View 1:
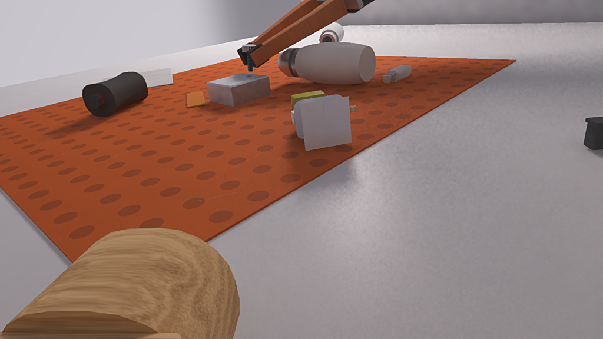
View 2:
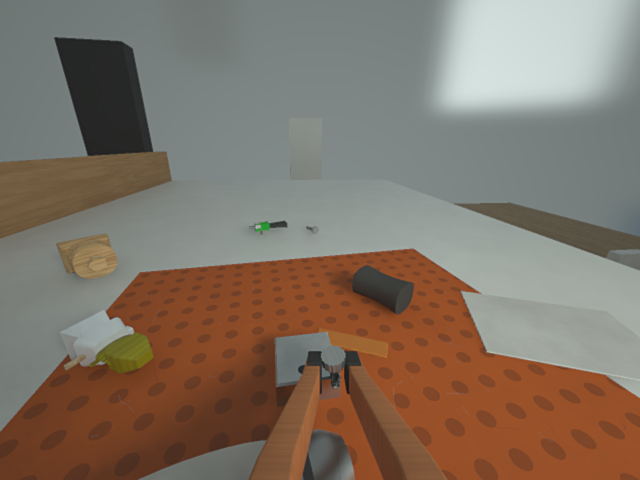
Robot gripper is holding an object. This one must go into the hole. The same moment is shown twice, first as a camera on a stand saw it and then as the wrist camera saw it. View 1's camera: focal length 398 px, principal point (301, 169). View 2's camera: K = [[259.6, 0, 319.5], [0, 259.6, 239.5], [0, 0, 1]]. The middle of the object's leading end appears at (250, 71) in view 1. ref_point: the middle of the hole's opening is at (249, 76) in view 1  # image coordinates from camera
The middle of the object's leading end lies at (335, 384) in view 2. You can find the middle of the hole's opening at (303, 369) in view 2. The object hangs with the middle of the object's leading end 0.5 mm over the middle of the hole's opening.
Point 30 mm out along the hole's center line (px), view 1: (244, 44)
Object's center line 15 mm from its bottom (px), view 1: (249, 56)
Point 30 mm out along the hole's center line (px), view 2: (302, 332)
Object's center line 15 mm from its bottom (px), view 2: (334, 367)
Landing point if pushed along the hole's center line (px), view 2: (335, 384)
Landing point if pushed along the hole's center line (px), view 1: (250, 71)

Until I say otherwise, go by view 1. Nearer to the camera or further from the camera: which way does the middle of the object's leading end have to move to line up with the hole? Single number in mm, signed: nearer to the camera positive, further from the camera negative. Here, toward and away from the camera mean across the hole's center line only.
24

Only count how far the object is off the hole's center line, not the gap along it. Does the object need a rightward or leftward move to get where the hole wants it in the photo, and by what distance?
Leftward, 2 mm

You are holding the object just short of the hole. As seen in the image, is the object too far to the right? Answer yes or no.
Yes

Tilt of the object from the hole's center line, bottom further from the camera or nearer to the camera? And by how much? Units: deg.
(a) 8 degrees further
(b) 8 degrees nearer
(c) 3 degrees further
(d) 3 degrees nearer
c

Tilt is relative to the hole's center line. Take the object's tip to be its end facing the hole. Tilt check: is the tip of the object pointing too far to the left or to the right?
left

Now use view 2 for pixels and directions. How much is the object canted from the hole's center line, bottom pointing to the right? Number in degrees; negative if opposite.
5

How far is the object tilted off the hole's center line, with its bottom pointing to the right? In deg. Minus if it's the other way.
5

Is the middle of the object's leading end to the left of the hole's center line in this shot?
No

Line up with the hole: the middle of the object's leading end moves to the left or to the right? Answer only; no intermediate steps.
Left

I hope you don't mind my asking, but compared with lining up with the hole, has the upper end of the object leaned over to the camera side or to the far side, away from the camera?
Camera side
